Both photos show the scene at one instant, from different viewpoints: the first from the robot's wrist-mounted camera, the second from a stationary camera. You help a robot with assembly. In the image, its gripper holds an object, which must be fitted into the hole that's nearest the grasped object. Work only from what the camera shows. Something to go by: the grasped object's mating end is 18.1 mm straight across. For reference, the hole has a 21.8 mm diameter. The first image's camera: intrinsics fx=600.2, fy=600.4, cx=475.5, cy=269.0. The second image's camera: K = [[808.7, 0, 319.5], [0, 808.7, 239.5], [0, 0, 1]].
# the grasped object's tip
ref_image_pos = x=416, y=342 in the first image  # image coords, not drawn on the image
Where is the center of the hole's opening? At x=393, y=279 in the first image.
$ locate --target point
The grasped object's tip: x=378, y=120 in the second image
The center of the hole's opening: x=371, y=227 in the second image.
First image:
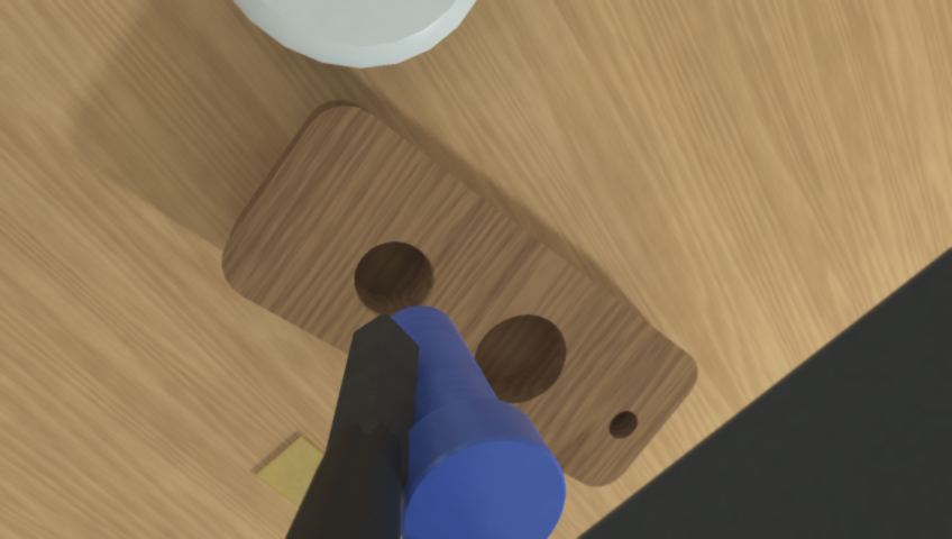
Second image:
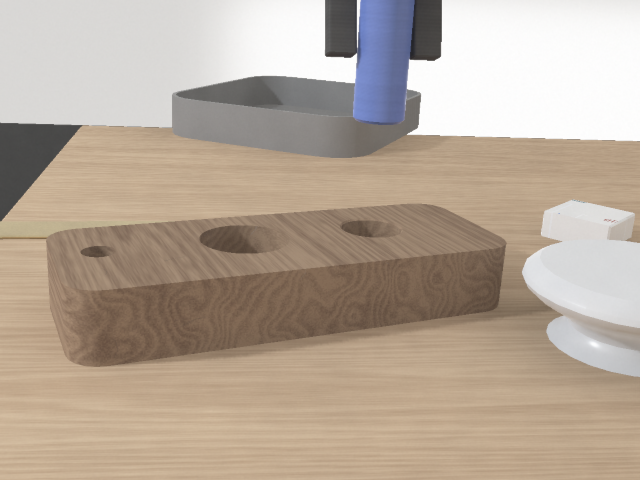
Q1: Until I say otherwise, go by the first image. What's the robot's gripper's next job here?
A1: It's lined up and straight, so slide it straight in.
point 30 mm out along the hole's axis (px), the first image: x=412, y=323
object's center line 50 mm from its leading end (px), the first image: x=478, y=492
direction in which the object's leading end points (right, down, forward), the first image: [-0.27, -0.32, 0.91]
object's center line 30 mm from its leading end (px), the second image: x=384, y=32
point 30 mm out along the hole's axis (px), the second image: x=377, y=146
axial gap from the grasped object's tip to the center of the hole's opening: 39 mm
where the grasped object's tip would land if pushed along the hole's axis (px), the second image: x=370, y=226
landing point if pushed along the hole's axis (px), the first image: x=391, y=282
